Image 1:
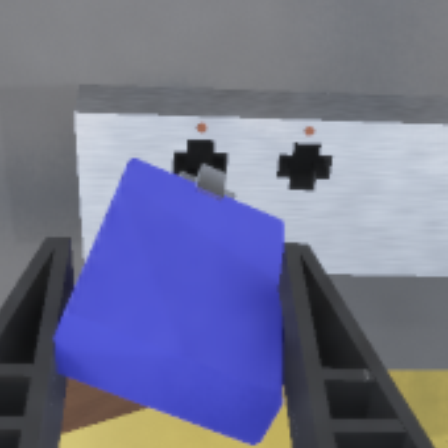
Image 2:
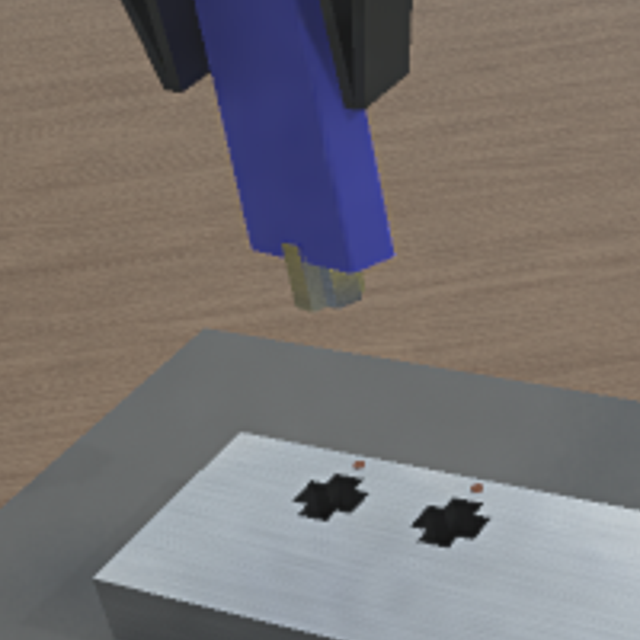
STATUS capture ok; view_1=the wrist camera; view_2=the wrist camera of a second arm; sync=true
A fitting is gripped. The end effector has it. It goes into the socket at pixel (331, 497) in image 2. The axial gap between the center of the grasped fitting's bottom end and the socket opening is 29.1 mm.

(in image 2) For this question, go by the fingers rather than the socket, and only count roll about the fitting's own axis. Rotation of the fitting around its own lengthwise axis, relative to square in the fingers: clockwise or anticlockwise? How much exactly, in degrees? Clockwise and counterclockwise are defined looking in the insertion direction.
Clockwise, 20°

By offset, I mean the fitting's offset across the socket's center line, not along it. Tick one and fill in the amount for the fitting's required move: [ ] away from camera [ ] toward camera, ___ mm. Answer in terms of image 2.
Toward camera, 9 mm

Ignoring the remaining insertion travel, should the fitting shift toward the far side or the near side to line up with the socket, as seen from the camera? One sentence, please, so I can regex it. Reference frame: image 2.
It should shift toward the near side.

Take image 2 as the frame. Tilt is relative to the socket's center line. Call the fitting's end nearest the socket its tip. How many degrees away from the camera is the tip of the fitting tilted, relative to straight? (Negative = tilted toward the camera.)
-11°

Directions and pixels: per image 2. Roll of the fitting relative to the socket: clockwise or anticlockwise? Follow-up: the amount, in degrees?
Clockwise, 20°
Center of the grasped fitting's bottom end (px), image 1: (203, 192)
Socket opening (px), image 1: (200, 164)
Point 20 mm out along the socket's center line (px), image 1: (202, 219)
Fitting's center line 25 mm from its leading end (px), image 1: (190, 258)
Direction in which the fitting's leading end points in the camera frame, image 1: [0.06, -0.54, 0.84]
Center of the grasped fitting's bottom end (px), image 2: (331, 300)
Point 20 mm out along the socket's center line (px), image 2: (304, 391)
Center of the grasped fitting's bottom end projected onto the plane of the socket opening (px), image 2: (367, 453)
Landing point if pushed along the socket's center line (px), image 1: (200, 112)
